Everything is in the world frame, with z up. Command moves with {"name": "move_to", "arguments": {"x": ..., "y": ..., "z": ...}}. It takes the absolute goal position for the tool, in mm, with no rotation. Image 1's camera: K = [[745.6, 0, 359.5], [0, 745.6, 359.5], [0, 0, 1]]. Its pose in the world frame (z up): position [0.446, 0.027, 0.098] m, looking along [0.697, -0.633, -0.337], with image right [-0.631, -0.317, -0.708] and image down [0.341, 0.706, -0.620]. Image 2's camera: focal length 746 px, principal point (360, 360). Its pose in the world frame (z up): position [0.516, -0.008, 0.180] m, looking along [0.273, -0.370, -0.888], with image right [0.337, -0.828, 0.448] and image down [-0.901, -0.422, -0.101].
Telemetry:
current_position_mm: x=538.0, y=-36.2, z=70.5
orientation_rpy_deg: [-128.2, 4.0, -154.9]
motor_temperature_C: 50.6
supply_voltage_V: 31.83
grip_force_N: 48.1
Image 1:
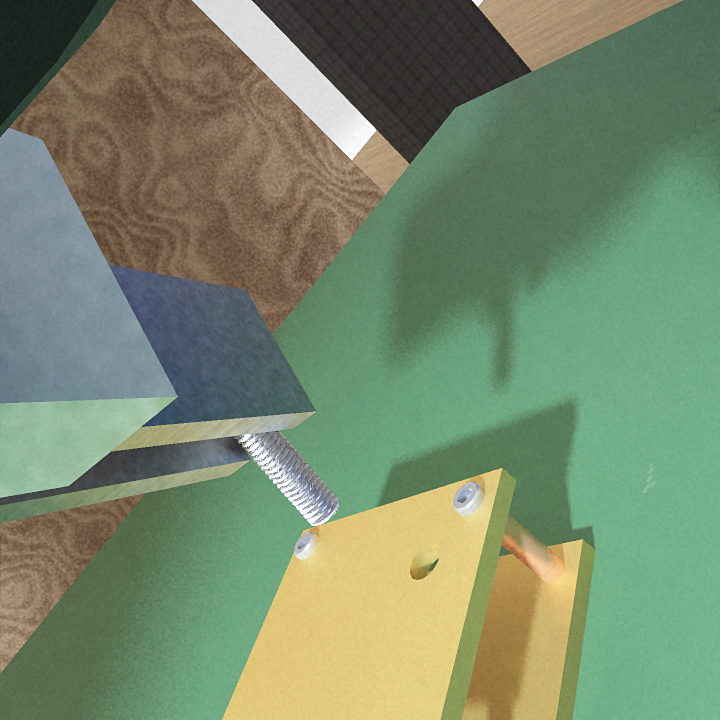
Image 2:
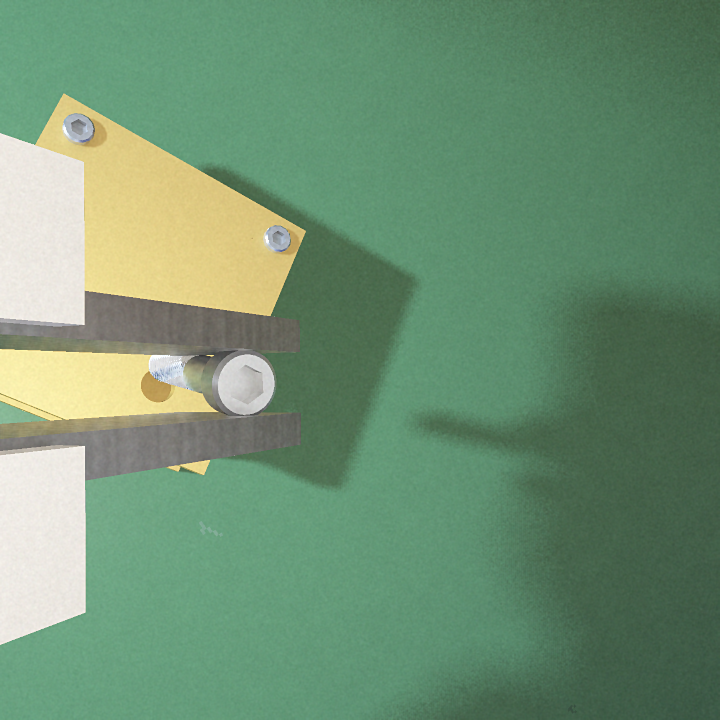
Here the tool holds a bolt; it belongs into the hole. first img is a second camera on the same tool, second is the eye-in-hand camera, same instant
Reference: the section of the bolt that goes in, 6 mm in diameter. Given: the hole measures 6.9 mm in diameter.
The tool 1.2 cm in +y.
{"name": "move_to", "arguments": {"x": 538.0, "y": -24.2, "z": 70.5}}
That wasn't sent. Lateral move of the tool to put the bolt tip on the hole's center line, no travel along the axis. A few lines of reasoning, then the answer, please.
Now at x=538.0, y=-36.2, z=70.5
Move by x=-0.7, y=-3.8, z=0.0
x: 538.0 - 0.7 = 537.3
y: -36.2 - 3.8 = -40.0
z: 70.5 + 0.0 = 70.5
Final answer: {"name": "move_to", "arguments": {"x": 537.3, "y": -40.0, "z": 70.5}}
